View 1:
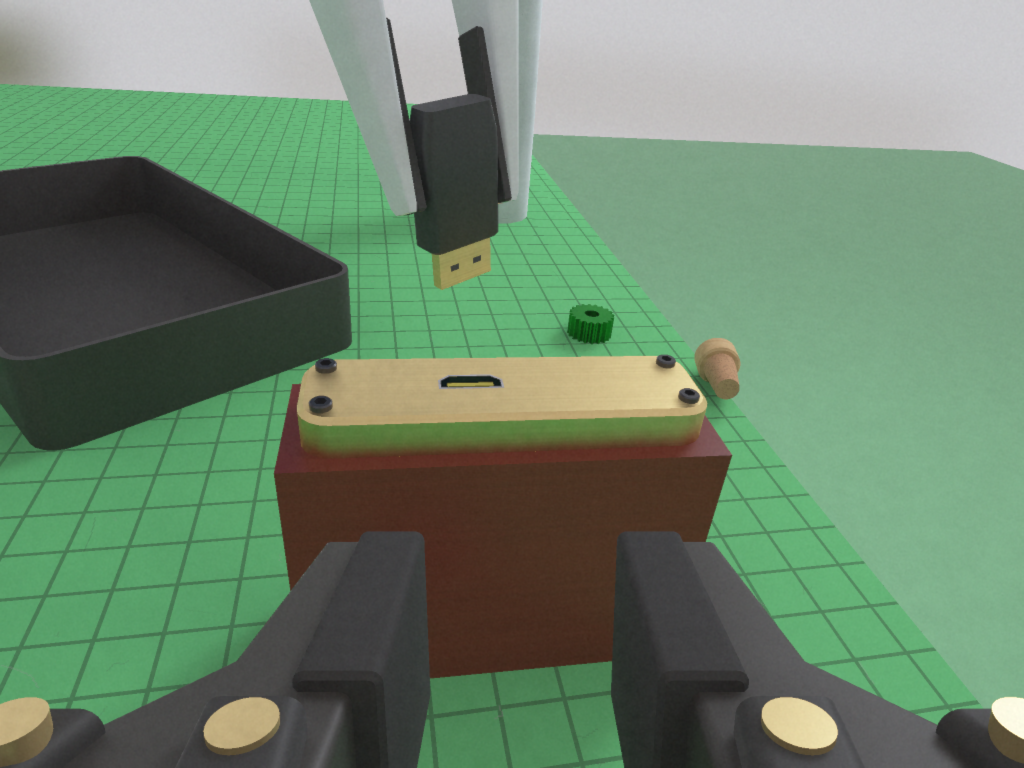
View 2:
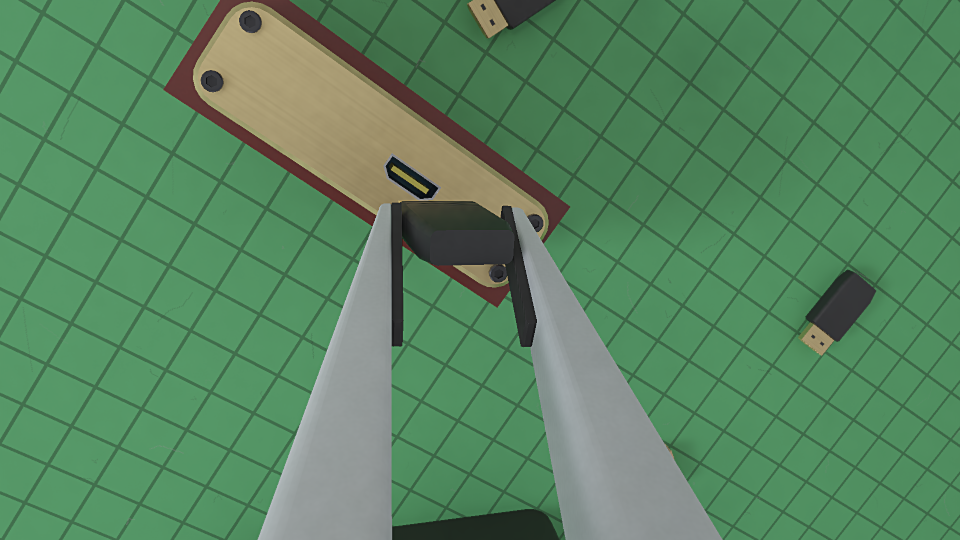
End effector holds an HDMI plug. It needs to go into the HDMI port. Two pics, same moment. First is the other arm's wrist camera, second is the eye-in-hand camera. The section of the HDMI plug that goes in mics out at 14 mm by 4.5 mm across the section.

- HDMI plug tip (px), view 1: [460, 277]
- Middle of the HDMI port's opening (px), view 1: [470, 381]
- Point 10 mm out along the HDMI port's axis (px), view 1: [472, 345]
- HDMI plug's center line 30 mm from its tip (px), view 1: [453, 140]
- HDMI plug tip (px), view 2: [428, 210]
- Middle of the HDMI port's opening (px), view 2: [410, 180]
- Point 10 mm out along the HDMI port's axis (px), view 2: [413, 185]
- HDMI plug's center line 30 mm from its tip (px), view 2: [462, 238]
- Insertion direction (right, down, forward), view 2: [-0.18, -0.26, 0.95]
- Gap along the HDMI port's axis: 26.5 mm
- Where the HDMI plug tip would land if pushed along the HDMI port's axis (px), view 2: [416, 192]
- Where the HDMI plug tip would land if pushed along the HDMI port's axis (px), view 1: [456, 378]
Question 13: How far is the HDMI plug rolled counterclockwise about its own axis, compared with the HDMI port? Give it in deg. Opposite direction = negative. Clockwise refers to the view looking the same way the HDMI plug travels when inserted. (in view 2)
33
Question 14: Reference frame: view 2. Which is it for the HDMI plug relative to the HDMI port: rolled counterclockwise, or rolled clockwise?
Counterclockwise
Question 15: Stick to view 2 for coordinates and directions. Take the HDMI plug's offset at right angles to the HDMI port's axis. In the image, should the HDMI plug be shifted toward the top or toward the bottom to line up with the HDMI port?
Toward the top
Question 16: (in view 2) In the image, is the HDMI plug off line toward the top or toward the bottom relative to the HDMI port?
Toward the bottom
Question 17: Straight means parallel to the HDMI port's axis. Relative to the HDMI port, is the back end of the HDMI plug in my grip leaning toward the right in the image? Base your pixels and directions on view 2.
Yes
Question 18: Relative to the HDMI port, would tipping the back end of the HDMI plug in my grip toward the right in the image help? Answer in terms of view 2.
No
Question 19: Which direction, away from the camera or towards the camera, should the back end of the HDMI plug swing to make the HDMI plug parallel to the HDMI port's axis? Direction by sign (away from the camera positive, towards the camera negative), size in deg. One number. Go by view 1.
4
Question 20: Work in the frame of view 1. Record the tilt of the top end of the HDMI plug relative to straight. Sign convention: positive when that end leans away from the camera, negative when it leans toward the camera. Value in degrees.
-4°
